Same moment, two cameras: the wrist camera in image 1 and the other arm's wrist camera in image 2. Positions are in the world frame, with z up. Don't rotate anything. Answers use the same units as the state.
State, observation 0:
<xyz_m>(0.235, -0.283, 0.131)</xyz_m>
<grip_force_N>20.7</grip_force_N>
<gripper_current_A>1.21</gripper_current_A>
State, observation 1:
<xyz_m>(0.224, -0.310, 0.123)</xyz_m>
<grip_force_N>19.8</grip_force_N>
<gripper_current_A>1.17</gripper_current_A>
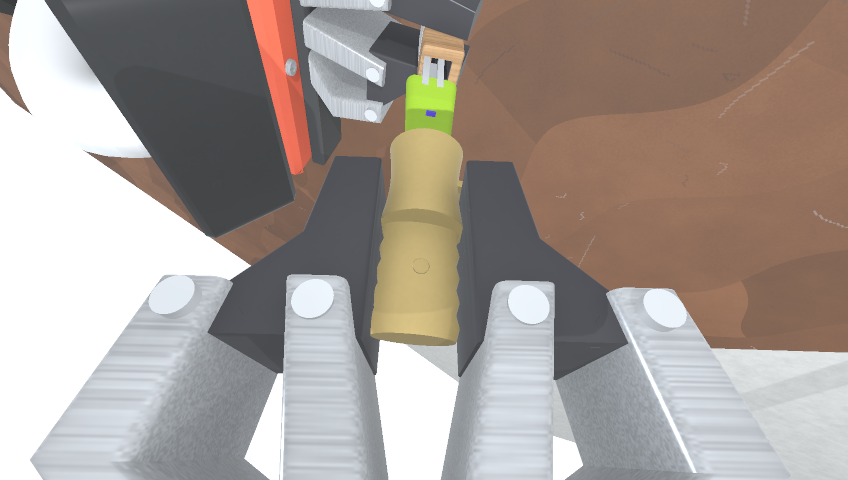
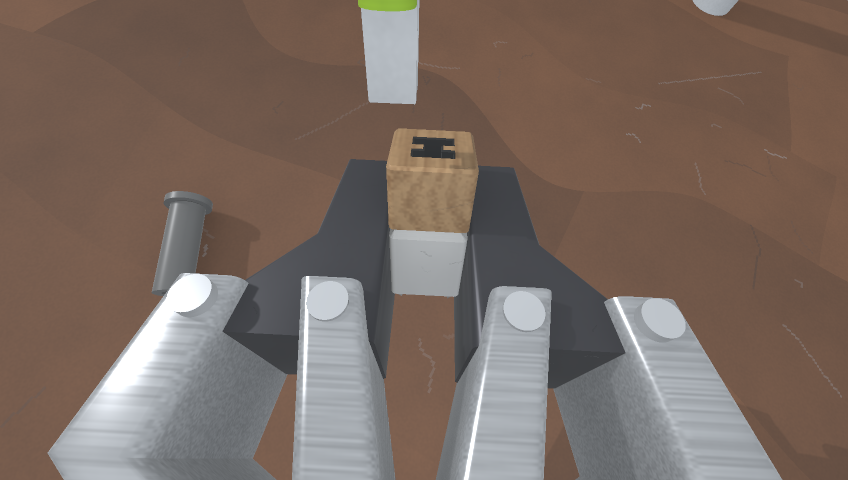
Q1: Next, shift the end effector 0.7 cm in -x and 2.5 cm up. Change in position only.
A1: (-0.007, 0.000, 0.025)

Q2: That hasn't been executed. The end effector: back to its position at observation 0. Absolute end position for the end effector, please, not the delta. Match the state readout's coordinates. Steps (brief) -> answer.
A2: Now at (0.224, -0.310, 0.123)
Move by (0.011, 0.027, 0.008)
x: 0.224 + 0.011 = 0.235
y: -0.310 + 0.027 = -0.283
z: 0.123 + 0.008 = 0.131
So: (0.235, -0.283, 0.131)
